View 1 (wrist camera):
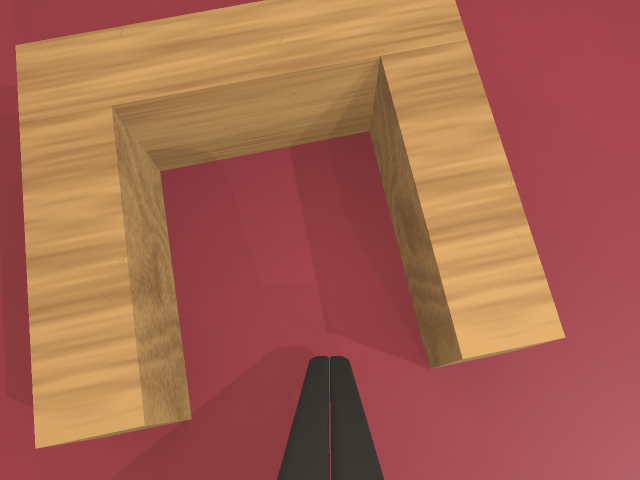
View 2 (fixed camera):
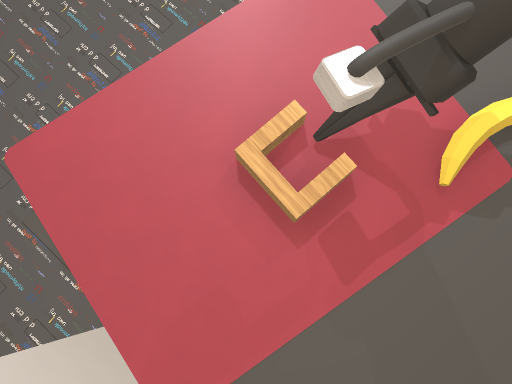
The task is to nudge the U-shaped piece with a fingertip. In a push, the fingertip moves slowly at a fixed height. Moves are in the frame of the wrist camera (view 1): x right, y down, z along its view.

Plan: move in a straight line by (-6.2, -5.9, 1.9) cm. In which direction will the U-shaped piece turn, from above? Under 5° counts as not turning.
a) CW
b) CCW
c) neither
a

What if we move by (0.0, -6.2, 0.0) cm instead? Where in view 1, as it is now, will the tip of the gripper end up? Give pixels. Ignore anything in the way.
(329, 88)

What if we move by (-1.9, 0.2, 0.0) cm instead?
(242, 375)

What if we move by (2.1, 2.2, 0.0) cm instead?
(422, 468)

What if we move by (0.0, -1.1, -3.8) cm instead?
(333, 355)
